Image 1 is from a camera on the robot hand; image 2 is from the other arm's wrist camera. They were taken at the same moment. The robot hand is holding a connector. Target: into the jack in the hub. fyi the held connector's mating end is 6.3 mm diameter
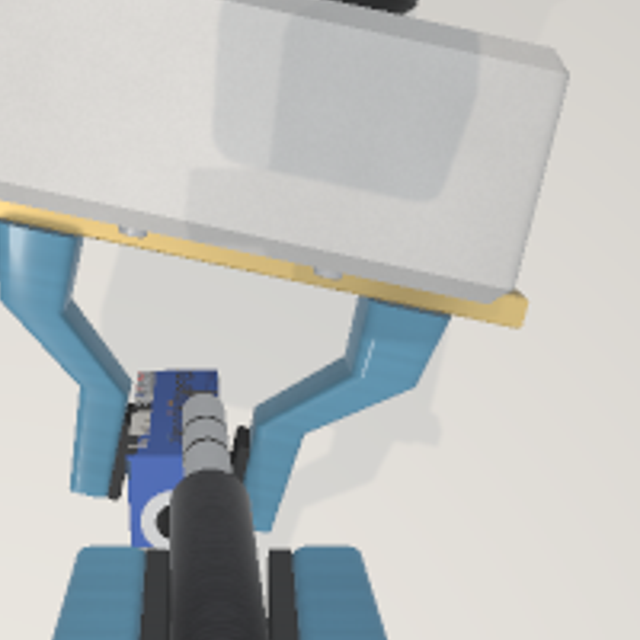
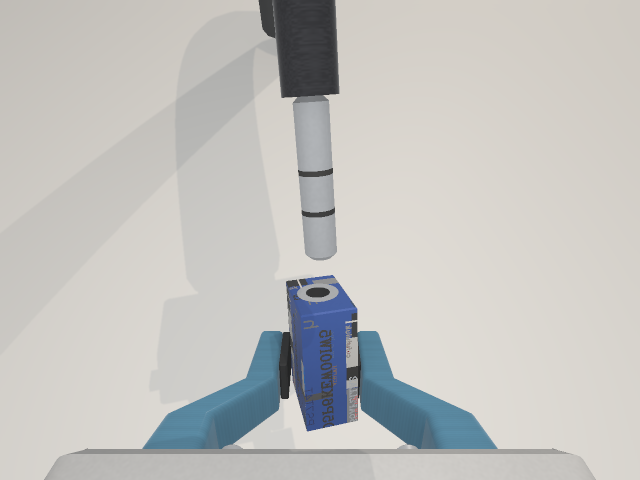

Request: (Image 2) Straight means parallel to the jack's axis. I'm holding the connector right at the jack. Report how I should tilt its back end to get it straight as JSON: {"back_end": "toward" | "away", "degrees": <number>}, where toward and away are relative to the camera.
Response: {"back_end": "away", "degrees": 2}
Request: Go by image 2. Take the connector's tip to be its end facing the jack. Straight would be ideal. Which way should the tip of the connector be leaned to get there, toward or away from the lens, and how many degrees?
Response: Toward the lens, 2°
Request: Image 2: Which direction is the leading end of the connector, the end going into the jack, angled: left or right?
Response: right
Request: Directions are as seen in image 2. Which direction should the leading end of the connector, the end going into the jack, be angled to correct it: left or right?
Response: left
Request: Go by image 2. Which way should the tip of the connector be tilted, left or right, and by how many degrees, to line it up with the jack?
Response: Left, 2 degrees
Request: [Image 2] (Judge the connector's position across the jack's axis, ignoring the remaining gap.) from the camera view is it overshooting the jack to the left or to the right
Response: to the right
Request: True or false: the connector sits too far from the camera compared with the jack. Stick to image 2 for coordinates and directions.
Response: False
